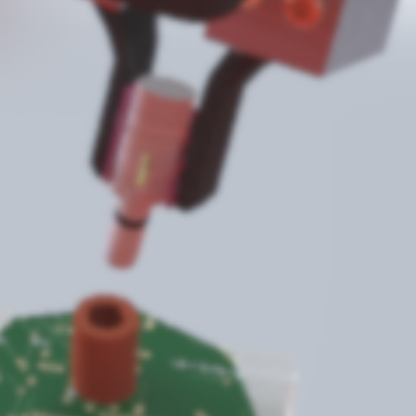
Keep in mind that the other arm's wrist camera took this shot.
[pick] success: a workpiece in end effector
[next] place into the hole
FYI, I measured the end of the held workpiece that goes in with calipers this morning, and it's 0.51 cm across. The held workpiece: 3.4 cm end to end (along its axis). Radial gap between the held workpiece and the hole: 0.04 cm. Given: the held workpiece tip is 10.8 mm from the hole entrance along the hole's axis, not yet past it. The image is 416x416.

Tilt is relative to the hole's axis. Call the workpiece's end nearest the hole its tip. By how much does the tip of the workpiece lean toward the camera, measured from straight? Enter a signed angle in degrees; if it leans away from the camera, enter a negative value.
-4.4°

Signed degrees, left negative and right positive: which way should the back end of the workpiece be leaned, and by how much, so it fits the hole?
-9.3°

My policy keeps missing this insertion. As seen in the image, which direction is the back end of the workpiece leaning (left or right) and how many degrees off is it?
Right, 9.3 degrees

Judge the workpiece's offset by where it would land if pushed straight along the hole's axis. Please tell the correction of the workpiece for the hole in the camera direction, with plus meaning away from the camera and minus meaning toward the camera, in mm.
-1 mm
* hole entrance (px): (106, 315)
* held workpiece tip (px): (119, 258)
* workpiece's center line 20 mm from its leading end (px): (146, 162)
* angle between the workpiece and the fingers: 22.8°
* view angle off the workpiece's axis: 44.4°
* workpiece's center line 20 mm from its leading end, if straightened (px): (123, 153)
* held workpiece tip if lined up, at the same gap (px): (107, 263)
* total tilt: 10.3°
